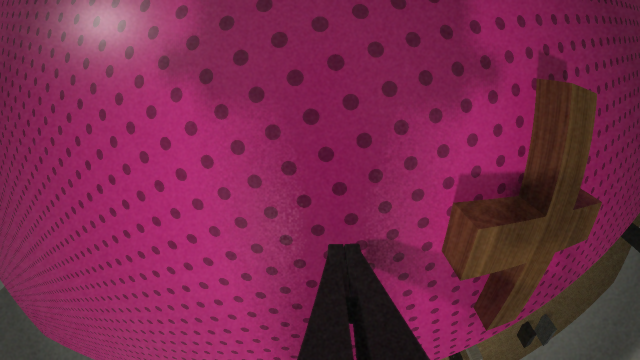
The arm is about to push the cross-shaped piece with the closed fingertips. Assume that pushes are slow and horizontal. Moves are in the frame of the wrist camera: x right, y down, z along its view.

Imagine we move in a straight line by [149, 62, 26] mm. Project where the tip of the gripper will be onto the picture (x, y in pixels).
[527, 302]

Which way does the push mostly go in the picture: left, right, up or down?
right

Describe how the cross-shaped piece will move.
It slides, and turns counterclockwise by about 30° (seen from above).
